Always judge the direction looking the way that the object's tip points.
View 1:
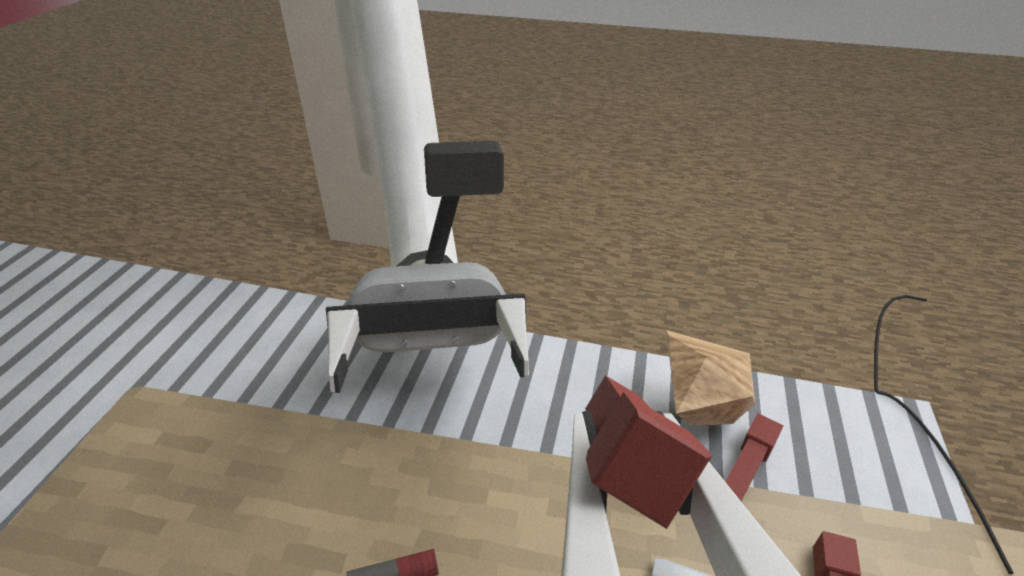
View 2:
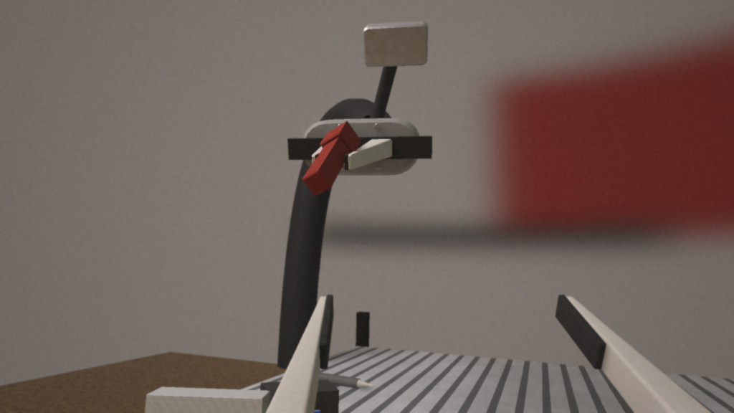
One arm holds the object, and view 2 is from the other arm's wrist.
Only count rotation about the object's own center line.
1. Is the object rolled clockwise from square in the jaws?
yes
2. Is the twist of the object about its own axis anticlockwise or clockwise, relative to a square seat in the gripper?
clockwise
